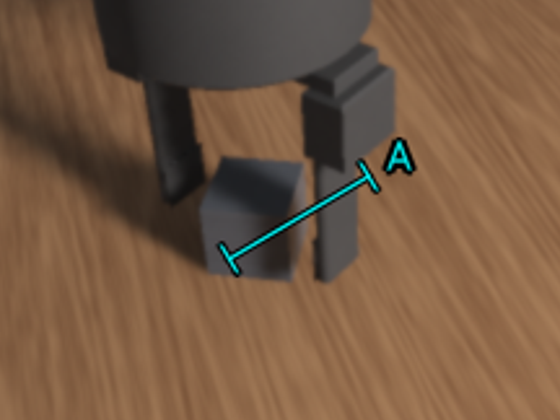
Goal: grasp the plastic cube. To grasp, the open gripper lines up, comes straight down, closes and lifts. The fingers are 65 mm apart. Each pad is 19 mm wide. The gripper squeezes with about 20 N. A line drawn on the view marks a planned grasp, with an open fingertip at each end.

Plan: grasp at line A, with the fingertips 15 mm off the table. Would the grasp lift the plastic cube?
No.
